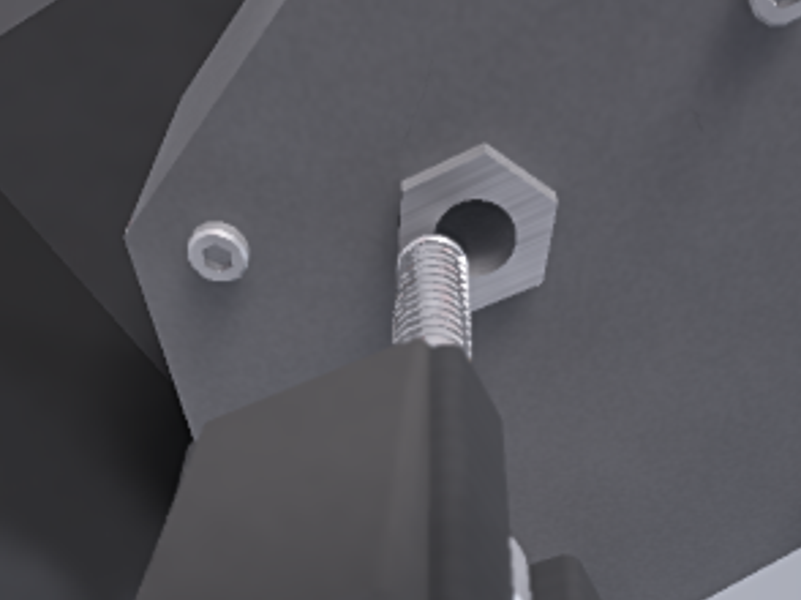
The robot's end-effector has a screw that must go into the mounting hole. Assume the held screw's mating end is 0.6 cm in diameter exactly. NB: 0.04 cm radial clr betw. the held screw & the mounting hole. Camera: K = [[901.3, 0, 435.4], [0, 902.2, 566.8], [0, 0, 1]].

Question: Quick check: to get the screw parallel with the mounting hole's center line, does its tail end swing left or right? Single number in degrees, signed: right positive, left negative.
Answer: 0
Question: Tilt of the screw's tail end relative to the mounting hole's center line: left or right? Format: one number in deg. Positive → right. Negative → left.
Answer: 0
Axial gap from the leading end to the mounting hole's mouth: 1.5 mm
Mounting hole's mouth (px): (474, 239)
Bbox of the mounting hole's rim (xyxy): [433, 199, 516, 276]
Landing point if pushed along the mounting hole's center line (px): (432, 256)
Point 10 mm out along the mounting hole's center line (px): (478, 310)
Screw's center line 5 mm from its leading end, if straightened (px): (432, 301)
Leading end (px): (432, 266)
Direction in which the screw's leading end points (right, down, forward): [0.00, -0.77, 0.64]
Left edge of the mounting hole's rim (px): (433, 240)
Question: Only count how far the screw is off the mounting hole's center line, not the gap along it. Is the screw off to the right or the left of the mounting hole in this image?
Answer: The left
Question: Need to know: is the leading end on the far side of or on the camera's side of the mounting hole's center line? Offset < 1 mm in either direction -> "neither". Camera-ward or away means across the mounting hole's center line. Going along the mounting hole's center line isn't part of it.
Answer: Far side
